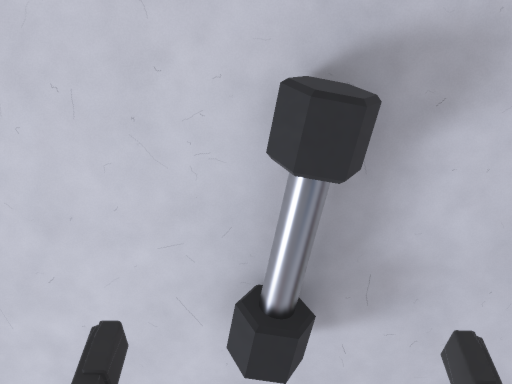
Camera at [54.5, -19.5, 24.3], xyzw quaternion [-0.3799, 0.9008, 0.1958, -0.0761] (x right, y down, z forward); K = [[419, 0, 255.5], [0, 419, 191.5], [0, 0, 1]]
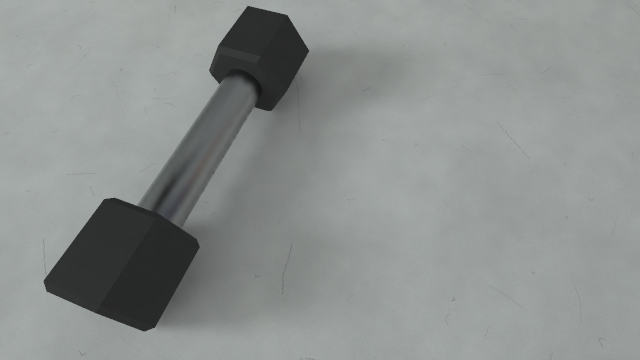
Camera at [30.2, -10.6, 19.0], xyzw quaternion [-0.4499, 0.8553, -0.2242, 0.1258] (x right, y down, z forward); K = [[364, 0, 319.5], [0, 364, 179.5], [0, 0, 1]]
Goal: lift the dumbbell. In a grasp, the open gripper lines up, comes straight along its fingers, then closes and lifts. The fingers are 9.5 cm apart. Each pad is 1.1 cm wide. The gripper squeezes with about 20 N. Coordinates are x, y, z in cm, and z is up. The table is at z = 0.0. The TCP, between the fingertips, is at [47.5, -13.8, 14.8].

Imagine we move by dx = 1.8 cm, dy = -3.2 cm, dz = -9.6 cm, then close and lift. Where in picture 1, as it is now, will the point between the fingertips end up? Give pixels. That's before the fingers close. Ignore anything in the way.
[297, 131]

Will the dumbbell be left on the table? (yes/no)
yes
